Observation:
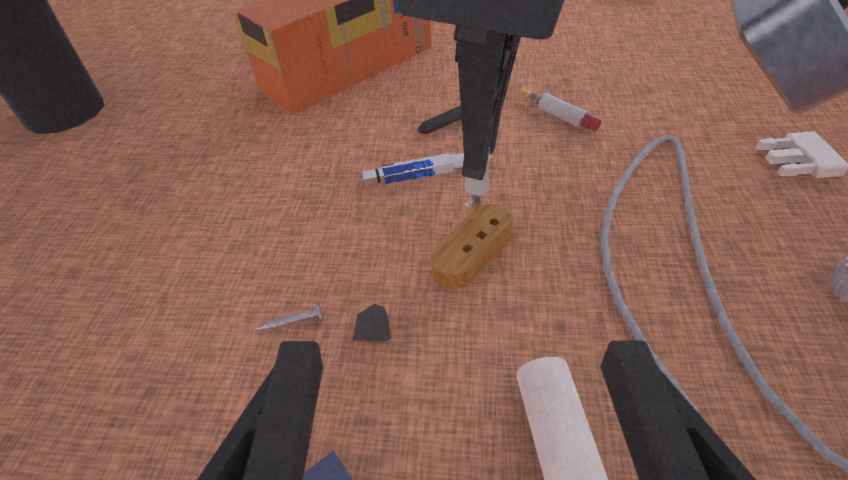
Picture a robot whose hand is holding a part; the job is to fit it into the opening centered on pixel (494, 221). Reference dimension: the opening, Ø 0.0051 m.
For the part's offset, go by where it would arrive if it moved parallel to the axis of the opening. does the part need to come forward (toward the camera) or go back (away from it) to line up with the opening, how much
forward, 2.5 mm
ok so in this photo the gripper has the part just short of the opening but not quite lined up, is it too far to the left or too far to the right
too far to the left
